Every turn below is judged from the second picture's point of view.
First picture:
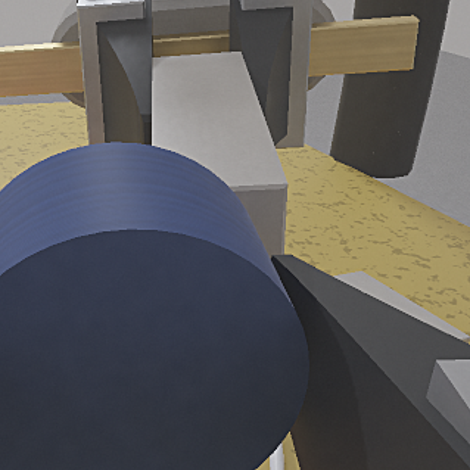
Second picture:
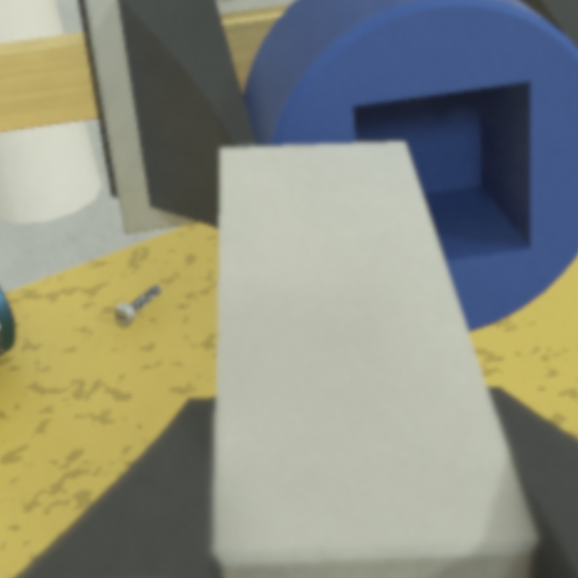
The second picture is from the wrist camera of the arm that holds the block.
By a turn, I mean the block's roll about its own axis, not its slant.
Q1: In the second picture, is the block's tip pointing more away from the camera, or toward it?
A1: away
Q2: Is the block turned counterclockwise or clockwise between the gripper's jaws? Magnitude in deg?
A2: 0°
